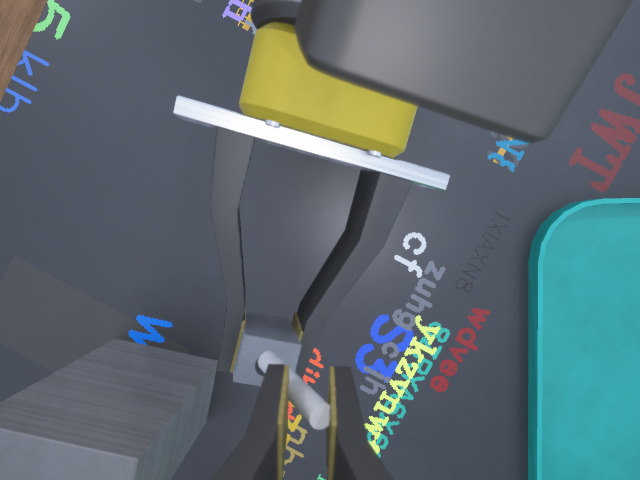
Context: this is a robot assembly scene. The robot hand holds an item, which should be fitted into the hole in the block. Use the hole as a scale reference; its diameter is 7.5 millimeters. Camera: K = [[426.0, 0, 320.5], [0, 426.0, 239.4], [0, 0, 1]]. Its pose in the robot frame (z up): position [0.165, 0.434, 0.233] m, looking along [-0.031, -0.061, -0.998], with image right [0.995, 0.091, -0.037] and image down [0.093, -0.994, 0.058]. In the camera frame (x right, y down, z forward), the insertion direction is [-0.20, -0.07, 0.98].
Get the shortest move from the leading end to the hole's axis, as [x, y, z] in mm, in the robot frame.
[0.6, -5.1, -0.1]
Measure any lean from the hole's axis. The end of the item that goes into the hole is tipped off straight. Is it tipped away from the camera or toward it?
toward
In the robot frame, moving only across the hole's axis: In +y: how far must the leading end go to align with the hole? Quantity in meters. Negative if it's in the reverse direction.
-0.0051
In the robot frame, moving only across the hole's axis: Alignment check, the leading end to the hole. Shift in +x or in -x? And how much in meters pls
+x, 0.0006 m
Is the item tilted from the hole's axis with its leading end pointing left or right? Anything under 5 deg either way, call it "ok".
left
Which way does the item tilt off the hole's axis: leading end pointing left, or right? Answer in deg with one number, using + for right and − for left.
-14
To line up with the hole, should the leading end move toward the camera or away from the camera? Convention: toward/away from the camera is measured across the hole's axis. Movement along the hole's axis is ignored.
away
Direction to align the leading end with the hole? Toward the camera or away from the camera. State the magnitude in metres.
away, 0.0051 m
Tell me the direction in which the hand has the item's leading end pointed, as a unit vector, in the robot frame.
[-0.48, 0.00, -0.88]
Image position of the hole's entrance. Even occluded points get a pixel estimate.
[266, 365]
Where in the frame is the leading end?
[267, 360]
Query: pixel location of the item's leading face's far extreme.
[269, 370]
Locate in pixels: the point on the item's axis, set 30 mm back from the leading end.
[308, 402]
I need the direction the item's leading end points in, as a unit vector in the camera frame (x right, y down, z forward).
[-0.45, -0.09, 0.89]
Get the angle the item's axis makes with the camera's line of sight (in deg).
28 deg
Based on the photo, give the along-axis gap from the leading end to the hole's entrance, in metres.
0.0097 m
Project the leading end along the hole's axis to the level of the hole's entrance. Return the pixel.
[265, 350]
